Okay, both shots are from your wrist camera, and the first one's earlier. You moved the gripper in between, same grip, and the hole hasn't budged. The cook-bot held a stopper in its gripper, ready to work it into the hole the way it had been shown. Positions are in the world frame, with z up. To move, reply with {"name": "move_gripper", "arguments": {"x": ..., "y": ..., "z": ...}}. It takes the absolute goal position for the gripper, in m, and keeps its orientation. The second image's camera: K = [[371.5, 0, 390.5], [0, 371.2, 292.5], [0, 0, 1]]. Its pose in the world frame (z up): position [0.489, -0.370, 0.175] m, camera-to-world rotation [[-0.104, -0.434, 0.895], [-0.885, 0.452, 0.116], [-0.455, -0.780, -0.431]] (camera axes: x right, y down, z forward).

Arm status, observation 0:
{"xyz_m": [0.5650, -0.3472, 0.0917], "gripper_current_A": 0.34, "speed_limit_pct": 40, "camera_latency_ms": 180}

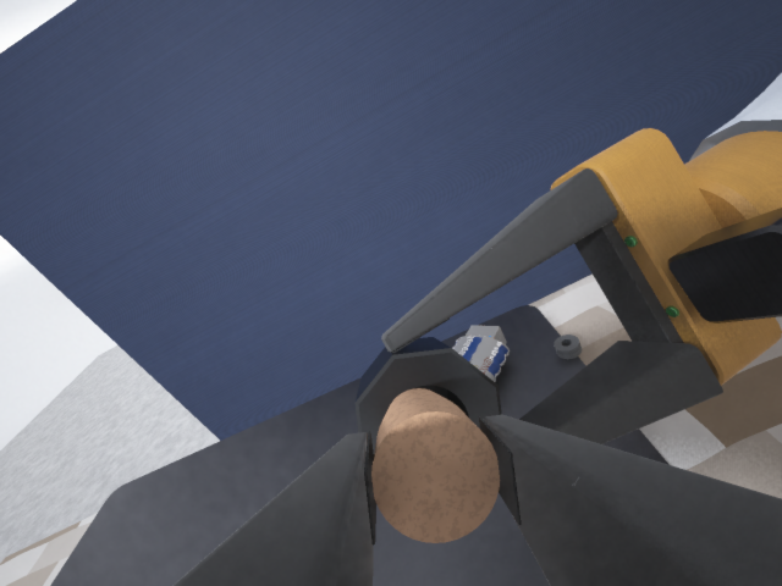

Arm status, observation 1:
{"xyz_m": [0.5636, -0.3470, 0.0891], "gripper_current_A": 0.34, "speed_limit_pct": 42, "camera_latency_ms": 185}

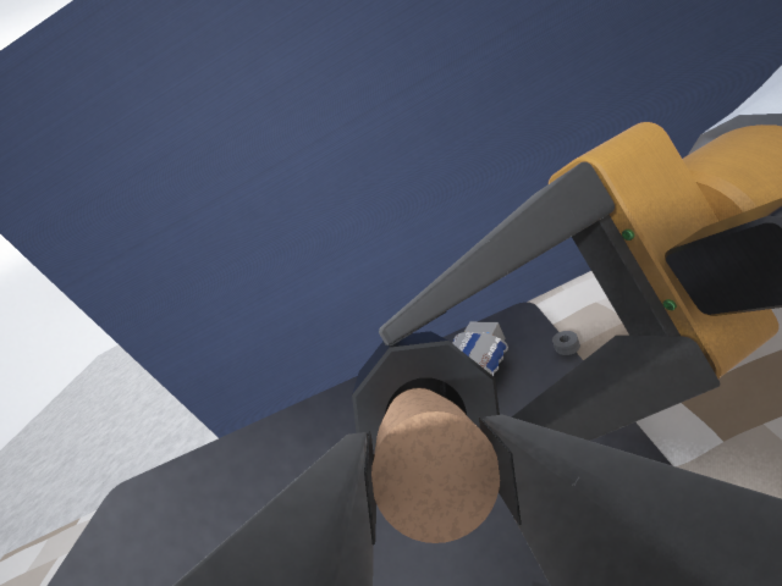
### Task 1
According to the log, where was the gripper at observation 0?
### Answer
[0.5650, -0.3472, 0.0917]
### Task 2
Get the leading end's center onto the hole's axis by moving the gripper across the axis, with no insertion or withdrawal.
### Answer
{"name": "move_gripper", "arguments": {"x": 0.5637, "y": -0.3497, "z": 0.0884}}
